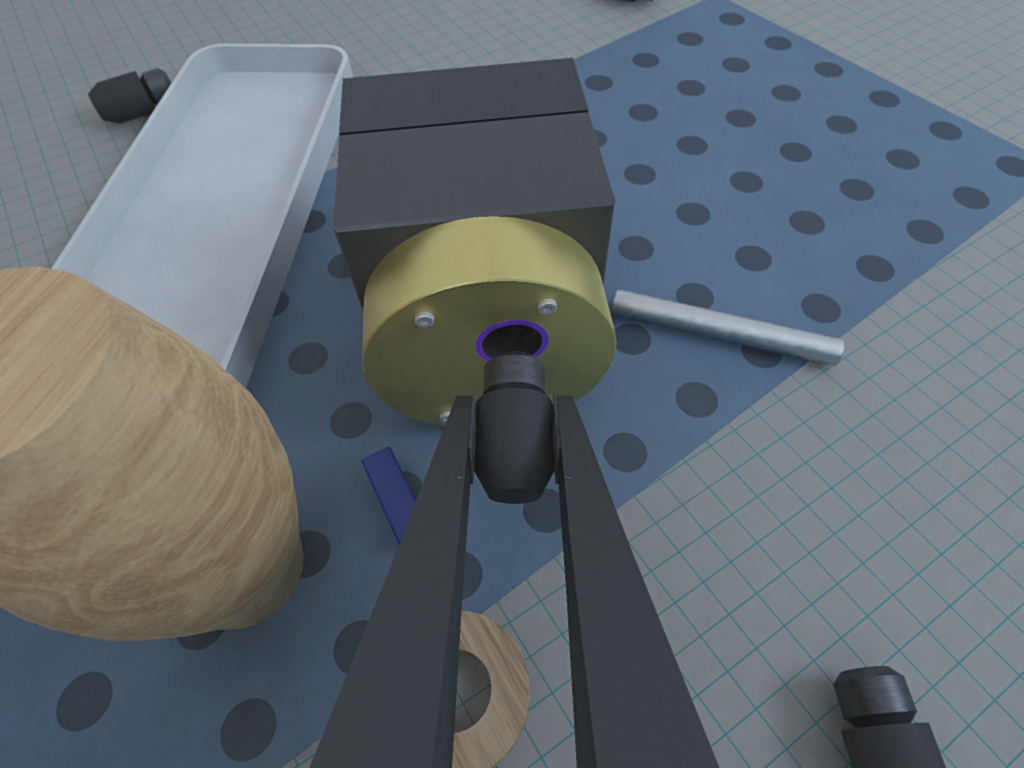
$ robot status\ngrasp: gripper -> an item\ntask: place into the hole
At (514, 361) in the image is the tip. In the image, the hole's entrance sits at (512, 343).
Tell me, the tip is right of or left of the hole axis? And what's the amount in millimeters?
Left, 0.1 mm

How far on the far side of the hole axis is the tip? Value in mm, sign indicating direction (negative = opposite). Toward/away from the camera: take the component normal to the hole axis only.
-1.1

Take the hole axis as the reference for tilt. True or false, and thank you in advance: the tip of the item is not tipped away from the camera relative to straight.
True

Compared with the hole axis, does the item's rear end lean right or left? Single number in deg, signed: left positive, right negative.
7

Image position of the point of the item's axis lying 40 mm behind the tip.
(514, 493)

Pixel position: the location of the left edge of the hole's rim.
(482, 347)

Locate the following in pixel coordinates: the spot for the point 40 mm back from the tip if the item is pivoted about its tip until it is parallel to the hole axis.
(531, 486)

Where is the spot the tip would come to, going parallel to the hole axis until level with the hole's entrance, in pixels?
(511, 341)

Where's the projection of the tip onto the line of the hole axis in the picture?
(515, 363)

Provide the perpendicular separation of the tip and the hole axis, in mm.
1.1 mm
